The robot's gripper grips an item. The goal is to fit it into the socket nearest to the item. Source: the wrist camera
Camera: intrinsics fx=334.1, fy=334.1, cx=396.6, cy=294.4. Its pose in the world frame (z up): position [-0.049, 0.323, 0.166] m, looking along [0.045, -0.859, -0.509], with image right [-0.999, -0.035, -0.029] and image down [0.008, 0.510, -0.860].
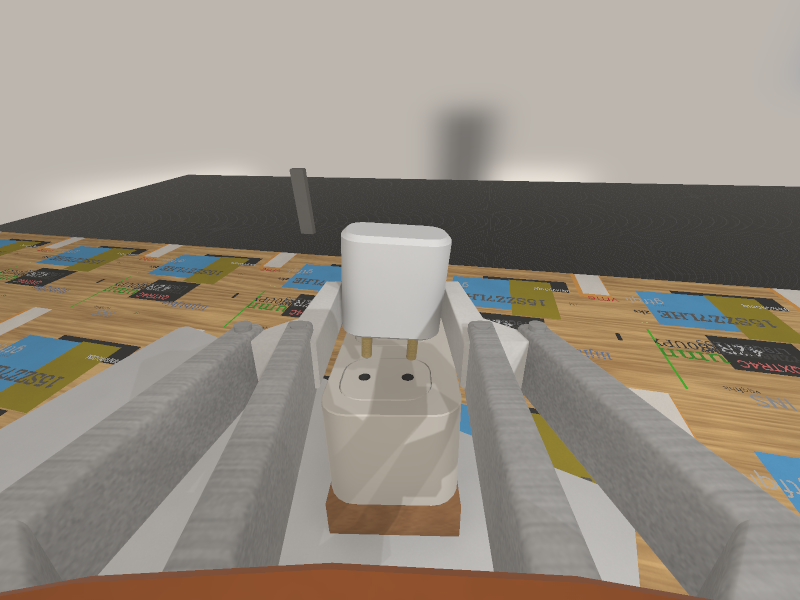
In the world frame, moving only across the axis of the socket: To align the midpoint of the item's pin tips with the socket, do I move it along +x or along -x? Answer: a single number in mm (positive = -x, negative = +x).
-2

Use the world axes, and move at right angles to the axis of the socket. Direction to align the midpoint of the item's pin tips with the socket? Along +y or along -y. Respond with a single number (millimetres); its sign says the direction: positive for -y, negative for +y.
0

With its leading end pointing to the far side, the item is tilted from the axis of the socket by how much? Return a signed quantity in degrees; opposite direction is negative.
7

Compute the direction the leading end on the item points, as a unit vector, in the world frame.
[0.09, 0.05, -0.99]

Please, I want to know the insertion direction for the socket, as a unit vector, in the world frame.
[0.00, 0.17, -0.99]

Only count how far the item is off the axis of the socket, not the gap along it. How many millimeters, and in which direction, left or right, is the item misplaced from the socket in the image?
2 mm, right

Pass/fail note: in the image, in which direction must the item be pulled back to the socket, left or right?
Left

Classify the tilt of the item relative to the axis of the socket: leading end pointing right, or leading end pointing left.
left

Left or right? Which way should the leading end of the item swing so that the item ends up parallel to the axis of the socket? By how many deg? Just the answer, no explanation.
right, 4 deg

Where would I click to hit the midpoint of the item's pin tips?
[388, 357]

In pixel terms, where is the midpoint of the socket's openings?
[386, 377]

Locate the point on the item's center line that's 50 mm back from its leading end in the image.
[395, 245]

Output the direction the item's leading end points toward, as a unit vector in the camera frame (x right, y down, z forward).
[-0.06, 0.88, 0.47]

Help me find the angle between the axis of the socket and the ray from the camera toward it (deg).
55 deg

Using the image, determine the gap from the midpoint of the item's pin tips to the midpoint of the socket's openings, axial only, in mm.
10 mm

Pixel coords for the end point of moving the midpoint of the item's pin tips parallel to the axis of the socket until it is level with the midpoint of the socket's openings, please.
[389, 377]
